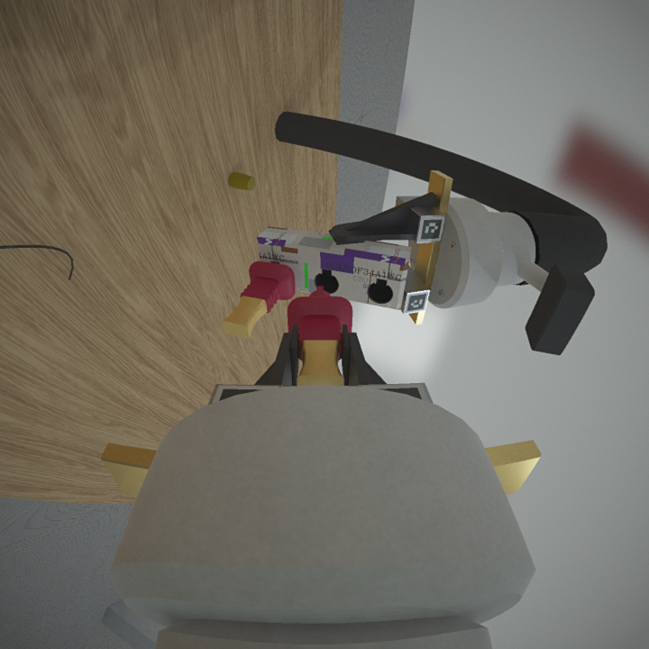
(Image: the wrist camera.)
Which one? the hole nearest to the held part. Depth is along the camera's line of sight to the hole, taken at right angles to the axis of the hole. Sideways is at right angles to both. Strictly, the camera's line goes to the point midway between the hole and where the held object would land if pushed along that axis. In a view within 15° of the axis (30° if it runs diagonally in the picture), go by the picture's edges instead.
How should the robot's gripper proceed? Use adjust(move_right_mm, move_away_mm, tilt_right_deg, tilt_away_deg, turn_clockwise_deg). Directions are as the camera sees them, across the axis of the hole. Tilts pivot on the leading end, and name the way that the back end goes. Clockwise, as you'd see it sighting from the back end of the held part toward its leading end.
adjust(-1.2, 7.8, -11, 19, 2)
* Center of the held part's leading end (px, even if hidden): (319, 300)
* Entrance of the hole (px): (326, 283)
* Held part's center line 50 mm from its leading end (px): (320, 357)
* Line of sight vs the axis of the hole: 37.5°
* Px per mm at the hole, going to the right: 1.8
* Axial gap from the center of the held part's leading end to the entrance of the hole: 24.7 mm
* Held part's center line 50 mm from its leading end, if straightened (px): (280, 376)
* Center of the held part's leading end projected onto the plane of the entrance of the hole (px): (333, 274)
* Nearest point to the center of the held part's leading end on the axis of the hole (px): (312, 309)
